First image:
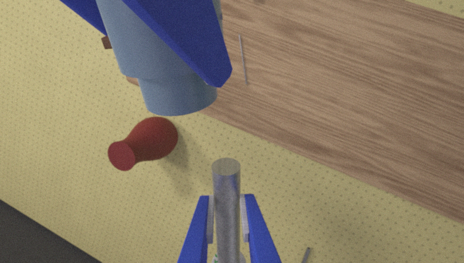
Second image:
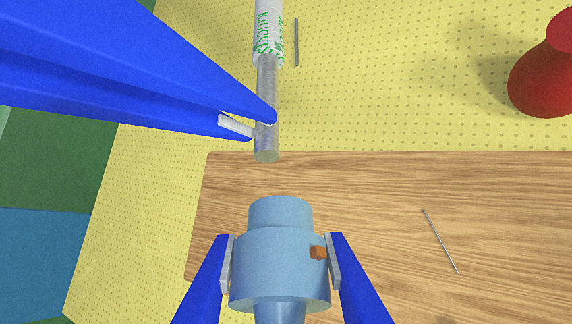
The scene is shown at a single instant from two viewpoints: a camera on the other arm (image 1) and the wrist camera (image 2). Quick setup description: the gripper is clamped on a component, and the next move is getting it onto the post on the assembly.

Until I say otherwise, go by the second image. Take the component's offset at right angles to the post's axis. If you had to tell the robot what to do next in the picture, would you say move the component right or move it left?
I'd say move it left.
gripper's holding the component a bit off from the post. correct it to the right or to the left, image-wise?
to the left
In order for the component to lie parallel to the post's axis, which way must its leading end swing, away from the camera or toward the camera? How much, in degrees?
Toward, 6.1°
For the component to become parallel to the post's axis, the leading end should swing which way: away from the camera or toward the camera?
Toward
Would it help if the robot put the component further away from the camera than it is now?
Yes
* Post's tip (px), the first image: (225, 166)
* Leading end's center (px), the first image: (182, 98)
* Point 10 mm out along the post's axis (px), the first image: (225, 143)
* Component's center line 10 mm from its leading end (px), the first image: (175, 67)
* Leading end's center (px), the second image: (280, 210)
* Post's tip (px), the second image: (266, 156)
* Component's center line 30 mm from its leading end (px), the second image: (279, 308)
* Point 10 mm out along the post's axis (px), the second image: (266, 177)
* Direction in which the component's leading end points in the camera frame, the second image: [0.00, -0.80, 0.60]
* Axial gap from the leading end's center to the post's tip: 28.9 mm
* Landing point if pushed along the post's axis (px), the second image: (279, 140)
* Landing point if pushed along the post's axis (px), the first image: (191, 173)
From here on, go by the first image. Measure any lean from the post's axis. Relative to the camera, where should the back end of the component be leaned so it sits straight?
Away from the camera
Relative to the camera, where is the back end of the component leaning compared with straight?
Toward the camera
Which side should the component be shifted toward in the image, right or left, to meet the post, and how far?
Right, 13.1 mm
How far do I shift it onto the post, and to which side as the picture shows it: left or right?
13.1 mm to the right
